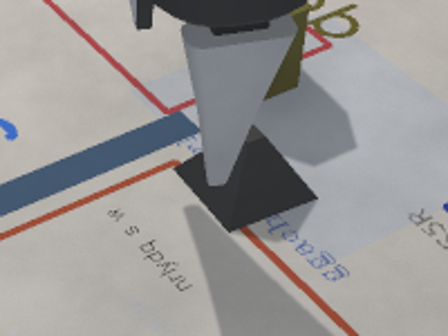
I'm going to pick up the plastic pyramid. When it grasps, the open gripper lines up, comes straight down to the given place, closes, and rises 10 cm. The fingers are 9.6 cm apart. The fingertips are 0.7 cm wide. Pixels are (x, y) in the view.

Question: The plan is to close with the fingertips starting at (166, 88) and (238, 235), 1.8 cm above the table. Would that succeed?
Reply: No
